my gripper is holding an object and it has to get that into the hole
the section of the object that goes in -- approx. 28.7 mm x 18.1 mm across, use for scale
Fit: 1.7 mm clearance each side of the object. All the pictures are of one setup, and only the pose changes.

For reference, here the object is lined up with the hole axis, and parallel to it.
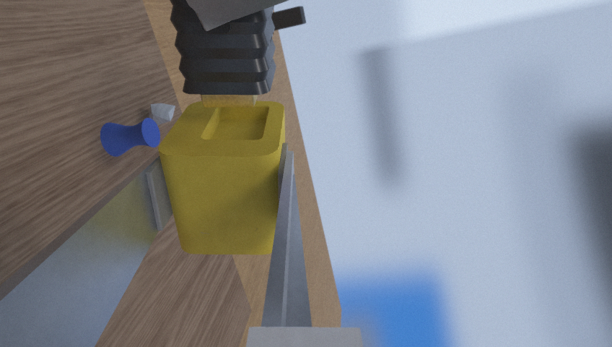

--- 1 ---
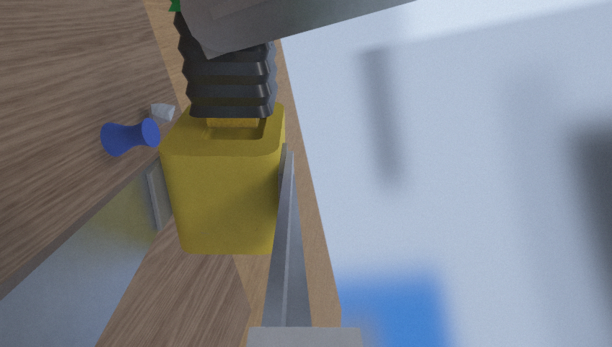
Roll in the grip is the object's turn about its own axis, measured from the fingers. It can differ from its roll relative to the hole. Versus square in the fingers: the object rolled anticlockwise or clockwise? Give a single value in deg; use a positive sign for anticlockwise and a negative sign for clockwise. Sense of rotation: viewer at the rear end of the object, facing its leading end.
+2
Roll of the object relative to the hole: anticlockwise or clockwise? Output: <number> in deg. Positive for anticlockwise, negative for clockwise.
0
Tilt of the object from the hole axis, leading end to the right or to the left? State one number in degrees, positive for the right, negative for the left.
0
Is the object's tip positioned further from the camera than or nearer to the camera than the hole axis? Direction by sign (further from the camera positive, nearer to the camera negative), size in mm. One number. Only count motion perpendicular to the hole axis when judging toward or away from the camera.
+1.0
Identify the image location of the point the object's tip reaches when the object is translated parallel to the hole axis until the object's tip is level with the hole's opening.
(239, 119)

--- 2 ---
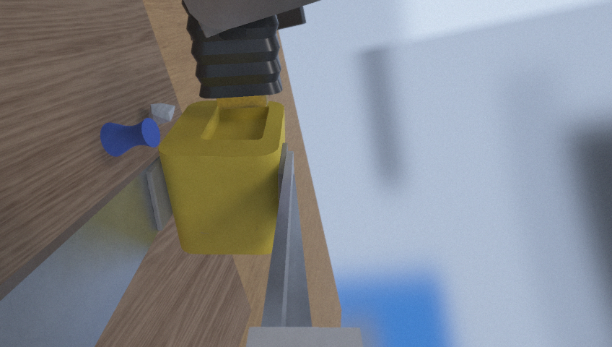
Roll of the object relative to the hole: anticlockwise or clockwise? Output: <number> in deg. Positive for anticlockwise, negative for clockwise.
+7
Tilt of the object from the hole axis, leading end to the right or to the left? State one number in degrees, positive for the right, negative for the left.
+2
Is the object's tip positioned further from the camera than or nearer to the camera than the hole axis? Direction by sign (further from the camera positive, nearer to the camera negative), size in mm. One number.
+5.8
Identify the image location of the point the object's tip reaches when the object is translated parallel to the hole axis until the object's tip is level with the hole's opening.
(245, 114)

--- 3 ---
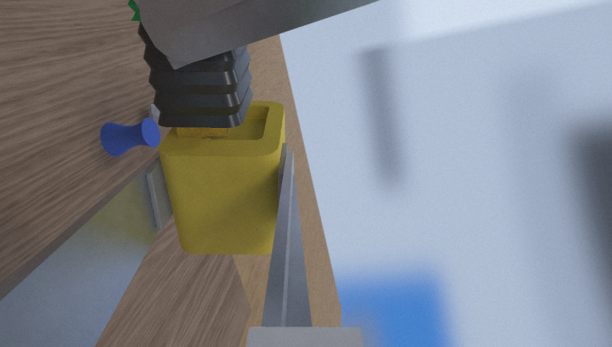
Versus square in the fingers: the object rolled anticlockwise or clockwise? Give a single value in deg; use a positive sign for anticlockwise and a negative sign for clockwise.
+3
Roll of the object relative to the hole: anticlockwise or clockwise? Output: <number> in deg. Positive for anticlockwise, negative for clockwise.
0
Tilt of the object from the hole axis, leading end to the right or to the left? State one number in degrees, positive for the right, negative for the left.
0
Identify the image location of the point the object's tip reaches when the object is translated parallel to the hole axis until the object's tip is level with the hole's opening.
(212, 122)

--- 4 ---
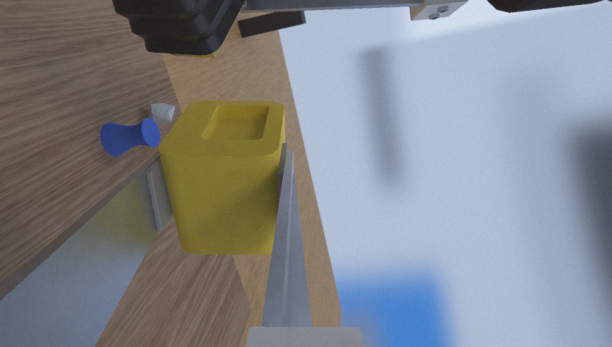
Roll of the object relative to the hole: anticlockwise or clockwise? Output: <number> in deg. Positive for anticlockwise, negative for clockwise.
-22
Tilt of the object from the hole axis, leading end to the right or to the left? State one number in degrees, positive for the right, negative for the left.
+20
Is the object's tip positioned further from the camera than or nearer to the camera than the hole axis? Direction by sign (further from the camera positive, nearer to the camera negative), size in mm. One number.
+2.6
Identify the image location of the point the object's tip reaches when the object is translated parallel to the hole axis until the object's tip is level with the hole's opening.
(221, 119)
